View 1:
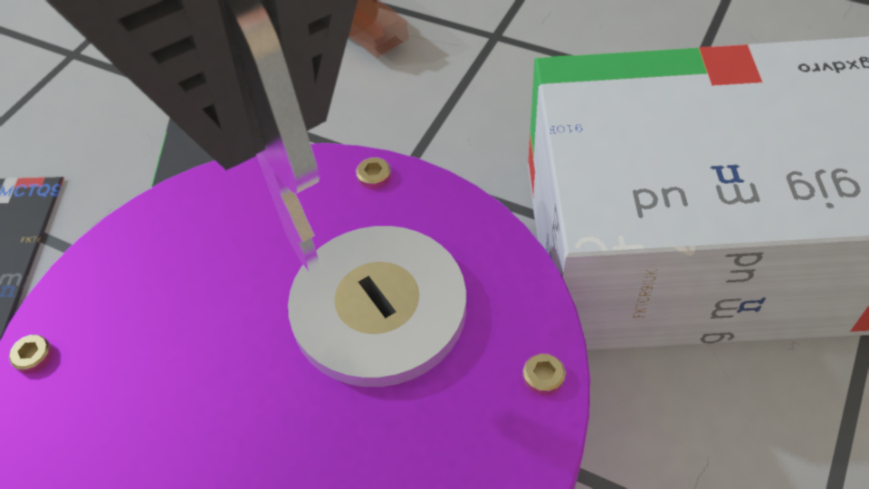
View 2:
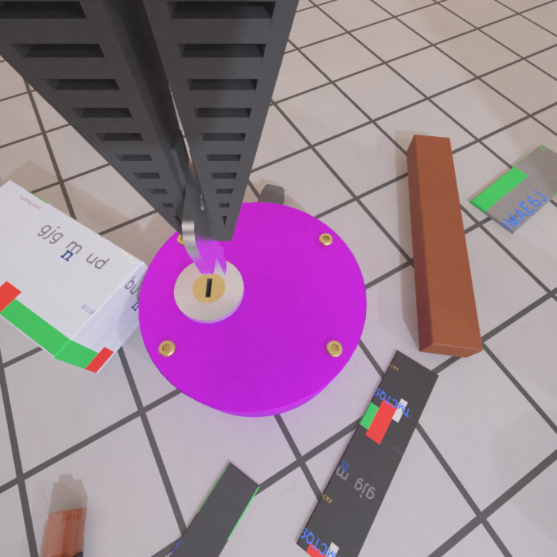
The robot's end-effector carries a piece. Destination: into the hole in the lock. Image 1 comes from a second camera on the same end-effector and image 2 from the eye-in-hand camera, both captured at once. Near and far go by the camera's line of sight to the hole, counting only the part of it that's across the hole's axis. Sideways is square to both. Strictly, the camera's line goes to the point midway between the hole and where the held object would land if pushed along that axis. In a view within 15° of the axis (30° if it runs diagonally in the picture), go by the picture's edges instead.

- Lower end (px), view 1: (310, 264)
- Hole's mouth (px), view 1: (376, 296)
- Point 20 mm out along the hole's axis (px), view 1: (362, 227)
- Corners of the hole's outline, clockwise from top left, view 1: (357, 281), (368, 275), (396, 312), (385, 319)
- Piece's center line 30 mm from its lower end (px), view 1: (255, 111)
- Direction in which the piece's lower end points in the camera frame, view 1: [0.11, 0.66, 0.75]
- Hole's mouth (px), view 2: (208, 287)
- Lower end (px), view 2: (224, 268)
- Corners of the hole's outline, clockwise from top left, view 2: (207, 278), (212, 278), (210, 297), (205, 297)
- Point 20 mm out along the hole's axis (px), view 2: (199, 266)
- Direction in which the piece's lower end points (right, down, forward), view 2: [0.00, 0.35, 0.94]
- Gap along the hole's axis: 18.4 mm
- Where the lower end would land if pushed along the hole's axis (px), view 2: (230, 287)
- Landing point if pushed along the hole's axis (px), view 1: (329, 325)
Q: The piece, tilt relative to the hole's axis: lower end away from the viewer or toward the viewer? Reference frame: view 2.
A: Away
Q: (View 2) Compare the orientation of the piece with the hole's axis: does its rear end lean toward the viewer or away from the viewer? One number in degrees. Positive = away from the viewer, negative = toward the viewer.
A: -6
